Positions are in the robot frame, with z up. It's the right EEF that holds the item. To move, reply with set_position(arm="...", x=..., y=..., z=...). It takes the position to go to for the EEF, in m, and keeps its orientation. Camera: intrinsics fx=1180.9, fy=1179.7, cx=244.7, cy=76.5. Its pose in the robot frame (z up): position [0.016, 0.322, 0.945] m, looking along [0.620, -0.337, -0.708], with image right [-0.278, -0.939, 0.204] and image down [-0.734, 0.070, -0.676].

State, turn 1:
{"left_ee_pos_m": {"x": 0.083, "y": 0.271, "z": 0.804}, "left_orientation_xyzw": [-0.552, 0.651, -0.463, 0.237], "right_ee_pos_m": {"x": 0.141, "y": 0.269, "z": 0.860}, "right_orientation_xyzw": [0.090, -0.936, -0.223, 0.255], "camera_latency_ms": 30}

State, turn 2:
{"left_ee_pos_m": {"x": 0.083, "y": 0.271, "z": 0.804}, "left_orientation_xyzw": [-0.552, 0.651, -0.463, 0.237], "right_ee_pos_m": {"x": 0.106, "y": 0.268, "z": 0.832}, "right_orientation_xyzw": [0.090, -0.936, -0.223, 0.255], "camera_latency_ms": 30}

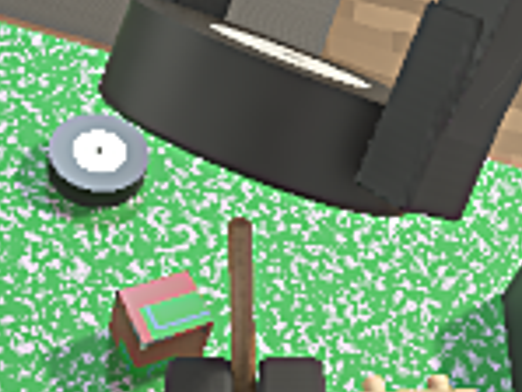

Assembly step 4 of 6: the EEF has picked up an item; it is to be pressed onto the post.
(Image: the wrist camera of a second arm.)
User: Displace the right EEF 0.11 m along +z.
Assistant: set_position(arm="right", x=0.106, y=0.268, z=0.942)
